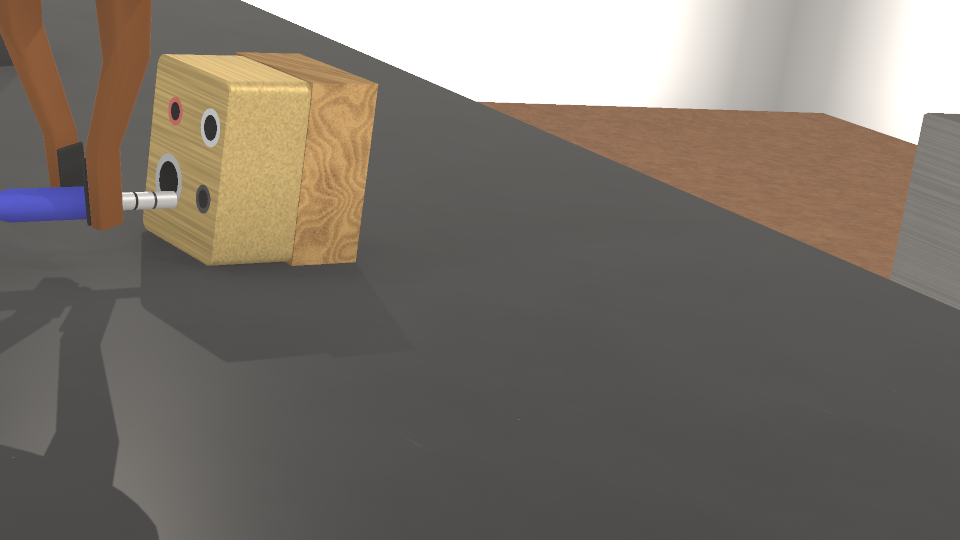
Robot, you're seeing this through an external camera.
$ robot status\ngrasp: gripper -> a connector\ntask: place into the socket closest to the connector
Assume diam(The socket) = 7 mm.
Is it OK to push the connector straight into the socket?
Yes. It's lined up and straight, so slide it straight in.
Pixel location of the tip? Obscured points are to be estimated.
[175, 199]
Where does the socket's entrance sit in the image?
[203, 199]
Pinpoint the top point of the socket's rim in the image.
[202, 189]
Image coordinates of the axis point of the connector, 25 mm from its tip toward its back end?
[112, 201]
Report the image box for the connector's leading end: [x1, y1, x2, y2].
[172, 193, 178, 205]
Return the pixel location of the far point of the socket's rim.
[198, 199]
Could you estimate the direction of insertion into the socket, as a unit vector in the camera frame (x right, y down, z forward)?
[0.79, -0.05, 0.61]
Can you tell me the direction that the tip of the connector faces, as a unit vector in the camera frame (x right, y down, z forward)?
[0.79, -0.06, 0.61]
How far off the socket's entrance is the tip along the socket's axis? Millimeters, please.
11.4 mm
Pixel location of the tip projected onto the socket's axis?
[175, 199]
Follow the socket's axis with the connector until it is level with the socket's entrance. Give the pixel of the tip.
[203, 198]
